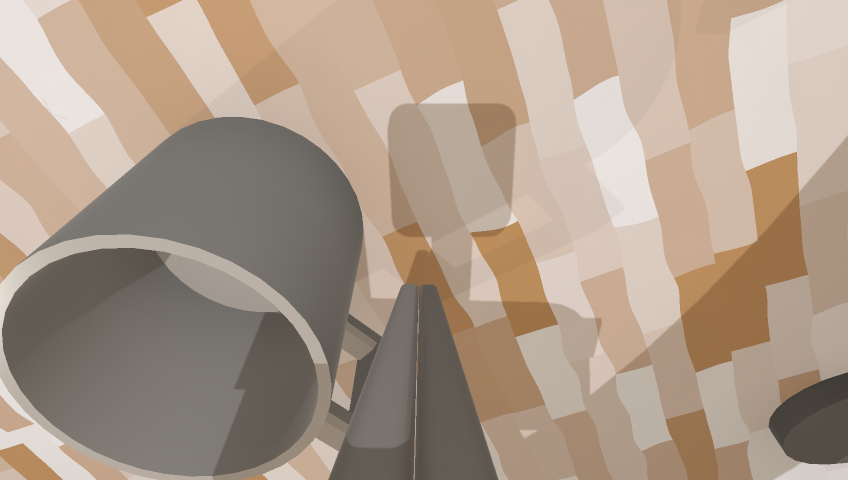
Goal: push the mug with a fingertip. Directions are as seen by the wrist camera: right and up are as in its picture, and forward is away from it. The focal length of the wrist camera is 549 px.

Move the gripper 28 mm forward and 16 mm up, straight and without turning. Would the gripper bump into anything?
No.

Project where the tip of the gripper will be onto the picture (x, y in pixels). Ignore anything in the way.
(420, 237)

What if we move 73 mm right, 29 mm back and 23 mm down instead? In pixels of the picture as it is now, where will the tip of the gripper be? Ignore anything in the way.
(764, 423)

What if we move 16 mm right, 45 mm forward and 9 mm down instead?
(464, 312)

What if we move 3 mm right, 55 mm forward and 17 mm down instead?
(428, 329)

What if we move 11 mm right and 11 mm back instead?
(465, 304)
